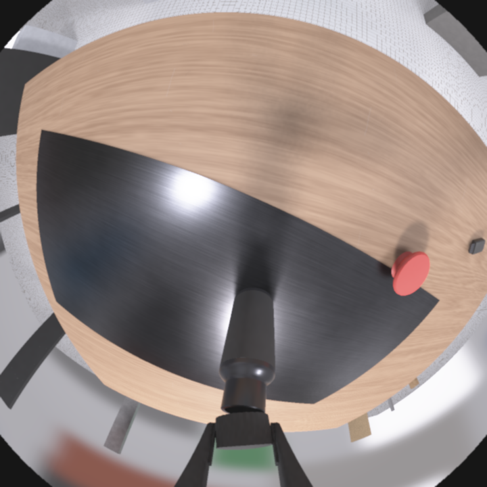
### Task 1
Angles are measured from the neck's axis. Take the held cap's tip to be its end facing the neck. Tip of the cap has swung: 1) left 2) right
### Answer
1

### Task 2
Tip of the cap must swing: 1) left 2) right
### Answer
2
